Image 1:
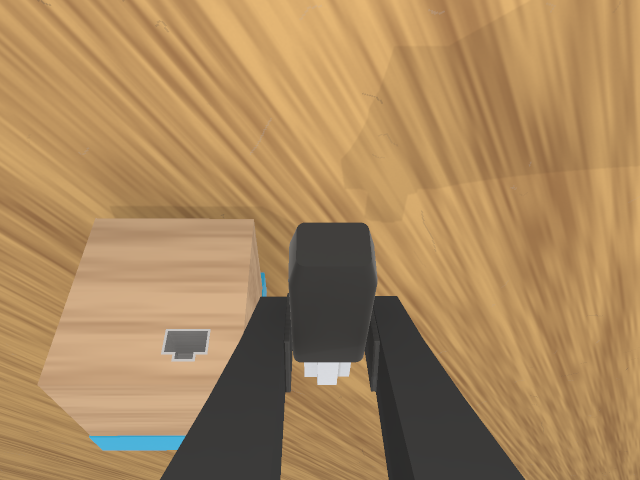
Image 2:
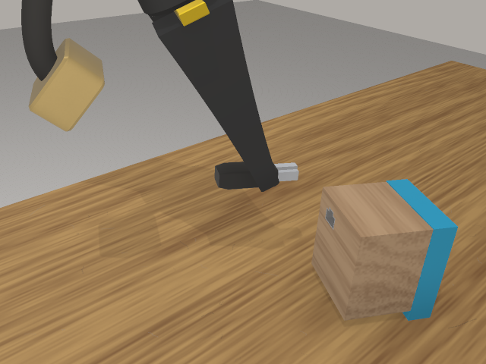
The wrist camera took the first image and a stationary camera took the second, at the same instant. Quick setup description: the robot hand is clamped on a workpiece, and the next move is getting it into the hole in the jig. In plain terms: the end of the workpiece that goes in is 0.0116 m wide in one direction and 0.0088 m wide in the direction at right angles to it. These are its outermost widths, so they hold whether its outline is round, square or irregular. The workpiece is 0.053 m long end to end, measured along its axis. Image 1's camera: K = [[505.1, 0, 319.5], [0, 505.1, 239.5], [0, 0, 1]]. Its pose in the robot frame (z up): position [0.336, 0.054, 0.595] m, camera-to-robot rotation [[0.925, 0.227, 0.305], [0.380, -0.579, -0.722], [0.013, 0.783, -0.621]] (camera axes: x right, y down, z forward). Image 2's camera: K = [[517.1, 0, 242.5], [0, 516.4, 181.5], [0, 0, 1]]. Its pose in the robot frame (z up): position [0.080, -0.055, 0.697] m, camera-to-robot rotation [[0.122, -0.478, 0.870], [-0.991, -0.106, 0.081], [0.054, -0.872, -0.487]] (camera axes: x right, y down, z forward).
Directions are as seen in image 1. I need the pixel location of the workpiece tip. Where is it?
[326, 365]

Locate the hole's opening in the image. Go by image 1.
[186, 341]

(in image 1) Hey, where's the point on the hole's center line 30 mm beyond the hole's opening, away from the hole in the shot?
[163, 284]

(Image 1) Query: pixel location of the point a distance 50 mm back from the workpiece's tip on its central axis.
[332, 254]

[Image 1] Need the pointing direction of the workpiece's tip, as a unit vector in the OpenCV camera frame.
[-0.01, 0.61, 0.79]

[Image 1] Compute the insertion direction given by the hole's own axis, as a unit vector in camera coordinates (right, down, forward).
[-0.02, 0.62, 0.78]

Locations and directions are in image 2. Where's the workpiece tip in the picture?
[295, 171]

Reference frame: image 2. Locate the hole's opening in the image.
[330, 218]

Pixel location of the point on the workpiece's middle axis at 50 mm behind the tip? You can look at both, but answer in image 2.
[222, 176]

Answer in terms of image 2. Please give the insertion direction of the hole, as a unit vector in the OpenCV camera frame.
[0.97, -0.07, 0.24]

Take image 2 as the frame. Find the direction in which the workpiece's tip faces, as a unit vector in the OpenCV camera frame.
[0.97, -0.06, 0.25]

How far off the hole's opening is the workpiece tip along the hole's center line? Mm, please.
9.6 mm

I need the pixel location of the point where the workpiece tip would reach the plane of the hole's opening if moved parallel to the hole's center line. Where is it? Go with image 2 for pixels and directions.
[309, 170]

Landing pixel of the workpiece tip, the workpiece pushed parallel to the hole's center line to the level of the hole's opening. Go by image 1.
[325, 379]

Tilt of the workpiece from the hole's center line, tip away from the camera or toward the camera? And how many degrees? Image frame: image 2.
Away, 1 degree

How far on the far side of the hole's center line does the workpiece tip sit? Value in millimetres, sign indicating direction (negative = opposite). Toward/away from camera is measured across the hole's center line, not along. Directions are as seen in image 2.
+28.0

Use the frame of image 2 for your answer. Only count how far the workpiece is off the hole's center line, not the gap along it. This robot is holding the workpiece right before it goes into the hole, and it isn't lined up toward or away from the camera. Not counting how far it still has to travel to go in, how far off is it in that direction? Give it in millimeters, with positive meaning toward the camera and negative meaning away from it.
-28.0 mm
